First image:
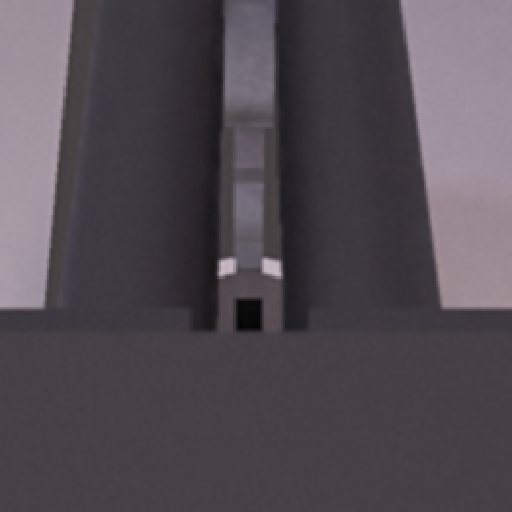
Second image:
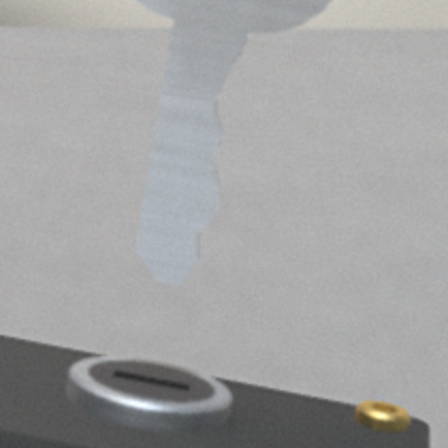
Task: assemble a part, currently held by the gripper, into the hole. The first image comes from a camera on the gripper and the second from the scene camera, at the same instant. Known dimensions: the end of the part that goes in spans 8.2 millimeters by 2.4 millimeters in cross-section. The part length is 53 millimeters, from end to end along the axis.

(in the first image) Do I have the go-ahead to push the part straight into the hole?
Yes. It's lined up and straight, so push it straight in.
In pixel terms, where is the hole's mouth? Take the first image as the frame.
(248, 338)
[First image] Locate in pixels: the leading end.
(248, 261)
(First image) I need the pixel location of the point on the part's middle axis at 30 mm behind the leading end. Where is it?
(249, 25)
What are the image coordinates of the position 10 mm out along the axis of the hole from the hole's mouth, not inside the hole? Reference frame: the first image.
(248, 272)
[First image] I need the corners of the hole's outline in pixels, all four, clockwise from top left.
(234, 298), (263, 298), (263, 380), (233, 380)
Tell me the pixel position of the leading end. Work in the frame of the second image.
(168, 280)
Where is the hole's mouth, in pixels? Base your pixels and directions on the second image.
(151, 381)
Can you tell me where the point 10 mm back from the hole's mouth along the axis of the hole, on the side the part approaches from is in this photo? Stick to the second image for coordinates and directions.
(166, 294)
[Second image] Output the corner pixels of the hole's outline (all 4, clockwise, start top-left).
(115, 370), (190, 385), (188, 391), (112, 376)
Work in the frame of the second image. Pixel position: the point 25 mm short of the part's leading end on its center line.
(209, 50)
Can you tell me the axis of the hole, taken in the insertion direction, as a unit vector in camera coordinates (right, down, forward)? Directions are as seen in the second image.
[-0.15, 0.94, 0.31]
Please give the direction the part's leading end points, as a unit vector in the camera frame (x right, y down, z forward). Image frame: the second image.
[-0.15, 0.94, 0.31]
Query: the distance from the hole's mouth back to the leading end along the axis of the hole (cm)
1.15 cm
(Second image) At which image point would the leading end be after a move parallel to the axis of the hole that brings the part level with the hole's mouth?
(151, 381)
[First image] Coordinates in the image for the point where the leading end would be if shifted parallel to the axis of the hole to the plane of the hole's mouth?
(248, 338)
